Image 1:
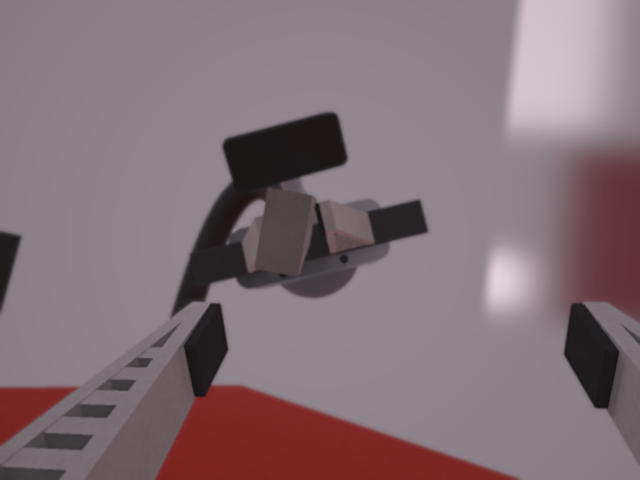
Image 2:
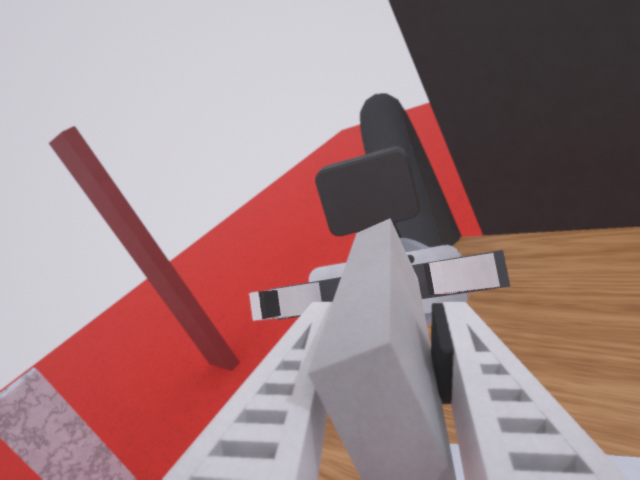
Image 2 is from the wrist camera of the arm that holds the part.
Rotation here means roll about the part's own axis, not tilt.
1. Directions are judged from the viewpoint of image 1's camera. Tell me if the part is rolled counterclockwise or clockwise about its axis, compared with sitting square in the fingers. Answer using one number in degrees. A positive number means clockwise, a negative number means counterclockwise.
23
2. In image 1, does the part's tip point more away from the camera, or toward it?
Toward
